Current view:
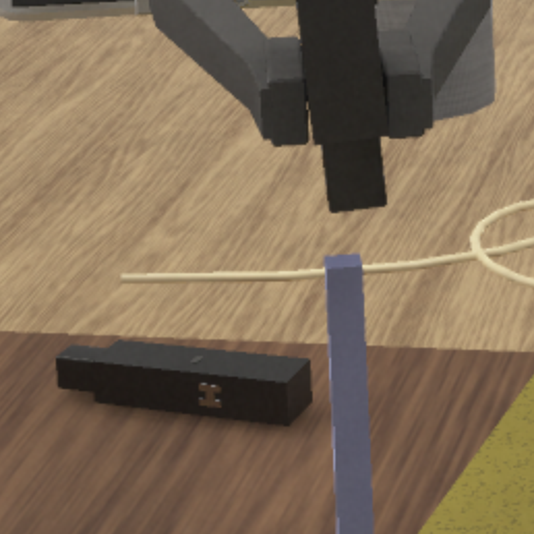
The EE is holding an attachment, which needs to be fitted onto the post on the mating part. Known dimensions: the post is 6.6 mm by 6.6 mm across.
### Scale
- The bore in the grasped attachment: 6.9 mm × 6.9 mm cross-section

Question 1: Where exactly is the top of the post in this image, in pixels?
[343, 261]
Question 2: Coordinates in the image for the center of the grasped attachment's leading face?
[357, 200]
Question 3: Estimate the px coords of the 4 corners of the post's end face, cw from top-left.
[323, 256], [359, 253], [362, 265], [326, 268]
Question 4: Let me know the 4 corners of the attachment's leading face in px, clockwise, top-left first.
[326, 194], [383, 187], [388, 206], [329, 214]
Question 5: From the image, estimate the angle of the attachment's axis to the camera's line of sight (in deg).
70°
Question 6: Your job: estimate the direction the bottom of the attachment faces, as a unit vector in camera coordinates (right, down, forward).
[0.09, 0.97, 0.22]
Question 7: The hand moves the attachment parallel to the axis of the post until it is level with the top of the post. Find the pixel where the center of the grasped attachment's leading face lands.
[359, 263]
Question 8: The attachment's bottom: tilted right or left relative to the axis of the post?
right
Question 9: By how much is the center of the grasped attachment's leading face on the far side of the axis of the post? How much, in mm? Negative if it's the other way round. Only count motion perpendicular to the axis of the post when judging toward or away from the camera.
-1.6
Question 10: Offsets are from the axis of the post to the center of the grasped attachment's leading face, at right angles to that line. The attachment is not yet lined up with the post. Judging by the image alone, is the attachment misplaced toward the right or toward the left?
Toward the right
